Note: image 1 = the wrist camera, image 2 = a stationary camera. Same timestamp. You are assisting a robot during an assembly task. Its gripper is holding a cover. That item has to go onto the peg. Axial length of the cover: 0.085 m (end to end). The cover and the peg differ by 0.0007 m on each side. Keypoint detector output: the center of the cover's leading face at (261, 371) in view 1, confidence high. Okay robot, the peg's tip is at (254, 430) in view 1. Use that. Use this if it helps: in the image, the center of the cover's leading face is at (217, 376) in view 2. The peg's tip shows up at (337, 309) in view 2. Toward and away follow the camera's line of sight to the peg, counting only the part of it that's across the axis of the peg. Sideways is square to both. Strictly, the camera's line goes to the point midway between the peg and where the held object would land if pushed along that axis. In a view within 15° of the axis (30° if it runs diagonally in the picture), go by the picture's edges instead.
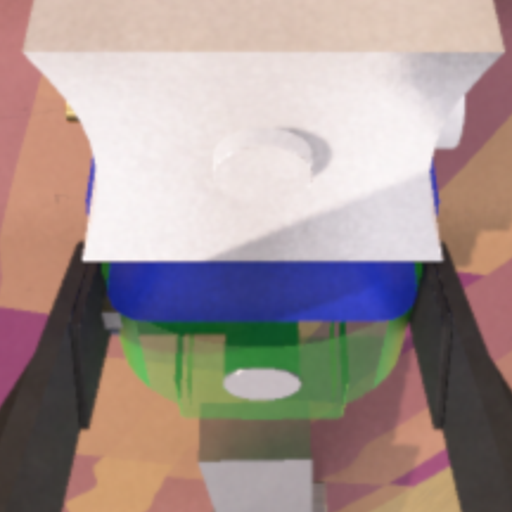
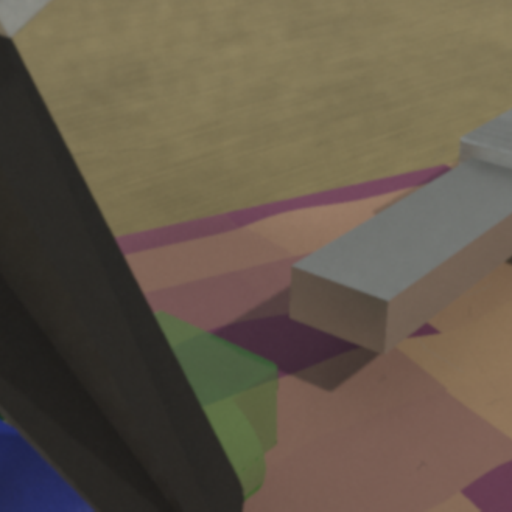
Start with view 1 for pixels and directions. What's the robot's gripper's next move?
Tilt the cover's rear end 3° left and 2° towards the camera, pivoting on its leading end. Shift the cover 0.0026 m left. Then push it straight on.
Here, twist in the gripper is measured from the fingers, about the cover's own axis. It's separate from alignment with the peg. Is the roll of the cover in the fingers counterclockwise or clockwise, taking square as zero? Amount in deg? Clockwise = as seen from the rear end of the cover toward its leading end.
0°
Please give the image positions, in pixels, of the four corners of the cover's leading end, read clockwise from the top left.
(185, 326), (338, 326), (343, 419), (179, 419)
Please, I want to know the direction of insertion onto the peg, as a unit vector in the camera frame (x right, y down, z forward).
[0.05, 0.62, 0.79]
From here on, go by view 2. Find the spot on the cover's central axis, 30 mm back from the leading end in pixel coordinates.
(65, 475)
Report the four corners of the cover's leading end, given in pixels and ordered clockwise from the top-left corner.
(158, 307), (278, 363), (278, 447), (161, 387)
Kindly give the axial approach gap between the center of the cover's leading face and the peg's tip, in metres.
0.0286 m
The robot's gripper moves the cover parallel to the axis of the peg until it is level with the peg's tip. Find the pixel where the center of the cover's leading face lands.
(324, 304)
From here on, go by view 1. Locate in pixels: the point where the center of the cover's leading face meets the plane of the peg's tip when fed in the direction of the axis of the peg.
(269, 430)
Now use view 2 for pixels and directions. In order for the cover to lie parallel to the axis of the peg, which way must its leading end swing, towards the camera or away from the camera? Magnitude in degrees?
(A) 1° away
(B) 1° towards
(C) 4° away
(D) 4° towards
C
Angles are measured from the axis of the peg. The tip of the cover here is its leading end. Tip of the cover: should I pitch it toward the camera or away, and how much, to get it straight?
Away, 4°
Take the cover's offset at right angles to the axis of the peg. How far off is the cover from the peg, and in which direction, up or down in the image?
1.9 mm up
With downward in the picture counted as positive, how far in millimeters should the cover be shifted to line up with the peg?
+1.9 mm
